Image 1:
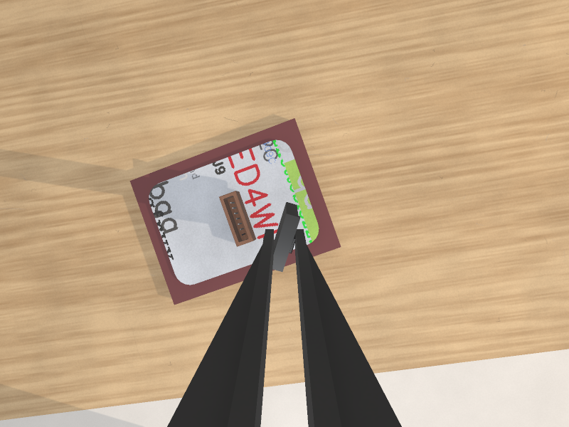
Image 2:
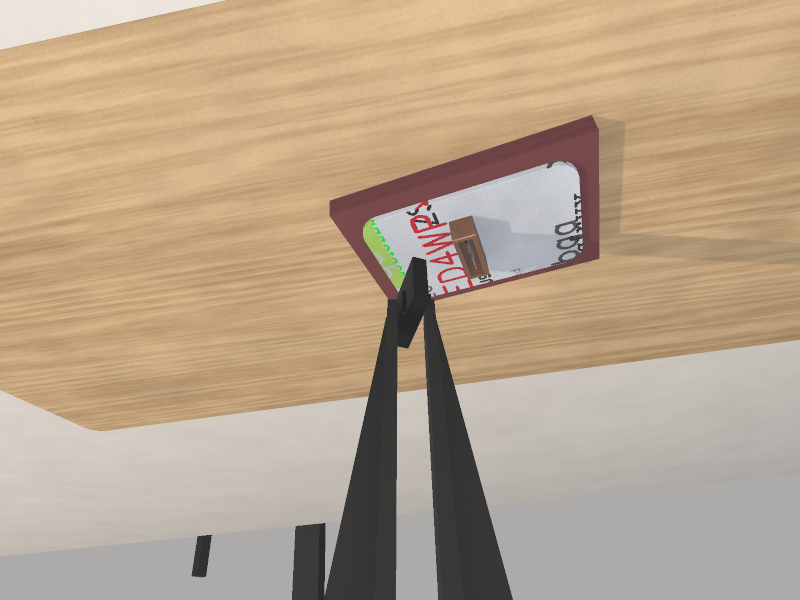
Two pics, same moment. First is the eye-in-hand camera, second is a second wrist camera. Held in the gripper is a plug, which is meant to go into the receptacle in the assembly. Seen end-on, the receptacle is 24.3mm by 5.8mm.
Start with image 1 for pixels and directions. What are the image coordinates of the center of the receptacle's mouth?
[235, 218]
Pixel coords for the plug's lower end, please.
[284, 226]
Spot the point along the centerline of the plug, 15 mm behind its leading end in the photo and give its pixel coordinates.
[284, 237]
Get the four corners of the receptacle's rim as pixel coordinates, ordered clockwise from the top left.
[223, 198], [233, 195], [248, 238], [238, 242]
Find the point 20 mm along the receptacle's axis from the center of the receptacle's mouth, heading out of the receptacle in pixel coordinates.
[226, 220]
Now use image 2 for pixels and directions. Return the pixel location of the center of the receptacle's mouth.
[471, 258]
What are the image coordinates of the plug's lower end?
[409, 282]
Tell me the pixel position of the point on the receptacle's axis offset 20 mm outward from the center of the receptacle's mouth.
[480, 299]
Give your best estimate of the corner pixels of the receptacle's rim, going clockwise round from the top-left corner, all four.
[457, 242], [472, 238], [484, 273], [471, 276]
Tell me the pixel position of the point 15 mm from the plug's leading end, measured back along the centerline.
[410, 308]
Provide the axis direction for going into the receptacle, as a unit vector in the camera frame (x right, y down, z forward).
[-0.07, -0.83, 0.56]
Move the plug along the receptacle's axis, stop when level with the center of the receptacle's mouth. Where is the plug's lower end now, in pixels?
[407, 257]
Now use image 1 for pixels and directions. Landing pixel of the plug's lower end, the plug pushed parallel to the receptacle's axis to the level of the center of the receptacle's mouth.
[286, 224]
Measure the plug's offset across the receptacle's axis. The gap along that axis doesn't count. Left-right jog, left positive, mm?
26 mm
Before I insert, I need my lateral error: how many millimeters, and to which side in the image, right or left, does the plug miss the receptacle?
26 mm, right
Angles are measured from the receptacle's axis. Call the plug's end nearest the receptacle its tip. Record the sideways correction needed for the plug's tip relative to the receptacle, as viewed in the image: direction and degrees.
Right, 3.9°
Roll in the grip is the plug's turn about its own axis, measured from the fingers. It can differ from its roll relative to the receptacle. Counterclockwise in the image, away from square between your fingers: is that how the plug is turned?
No
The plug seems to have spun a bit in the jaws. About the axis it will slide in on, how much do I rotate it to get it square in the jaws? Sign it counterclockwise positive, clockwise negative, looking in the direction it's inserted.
16.7°
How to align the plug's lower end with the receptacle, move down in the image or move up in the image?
Up
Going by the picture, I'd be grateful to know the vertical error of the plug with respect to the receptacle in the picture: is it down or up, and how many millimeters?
Down, 3 mm
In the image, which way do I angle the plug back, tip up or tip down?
Tip down
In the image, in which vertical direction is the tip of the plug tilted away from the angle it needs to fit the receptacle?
Up
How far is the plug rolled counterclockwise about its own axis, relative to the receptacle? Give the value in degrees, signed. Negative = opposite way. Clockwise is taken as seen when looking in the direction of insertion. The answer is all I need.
-37.1
